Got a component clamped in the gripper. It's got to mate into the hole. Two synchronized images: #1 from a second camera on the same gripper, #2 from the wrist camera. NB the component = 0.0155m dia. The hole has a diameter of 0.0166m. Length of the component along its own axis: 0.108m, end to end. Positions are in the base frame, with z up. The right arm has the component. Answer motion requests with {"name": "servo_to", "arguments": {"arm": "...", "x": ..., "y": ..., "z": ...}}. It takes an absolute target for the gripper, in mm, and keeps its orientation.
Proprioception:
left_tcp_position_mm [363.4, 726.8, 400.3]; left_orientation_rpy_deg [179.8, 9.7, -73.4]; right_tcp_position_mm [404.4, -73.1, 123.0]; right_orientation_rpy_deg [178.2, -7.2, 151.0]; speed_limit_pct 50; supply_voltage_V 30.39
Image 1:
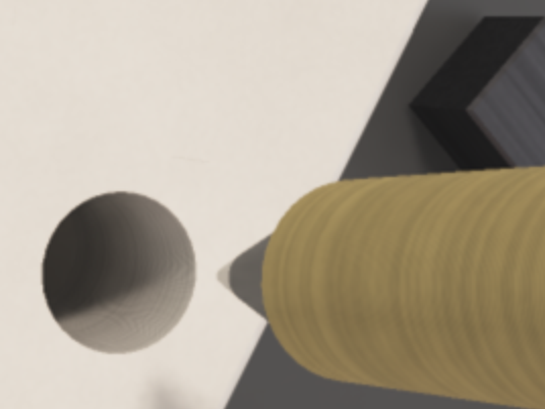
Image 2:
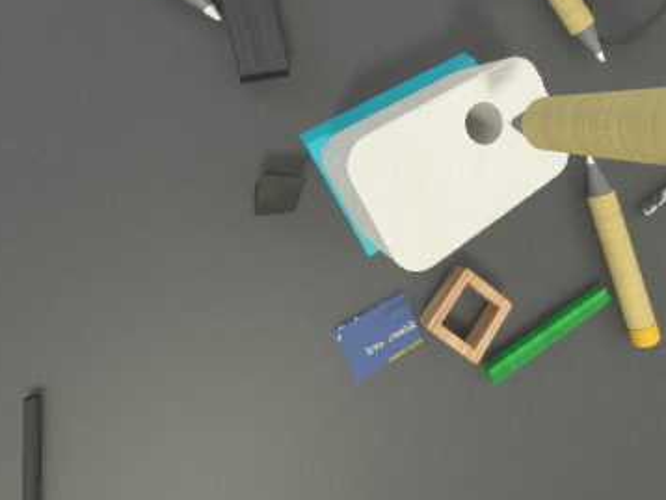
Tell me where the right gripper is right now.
[404.4, -73.1, 123.0]

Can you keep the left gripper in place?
{"name": "servo_to", "arguments": {"arm": "left", "x": 363.4, "y": 726.8, "z": 400.3}}
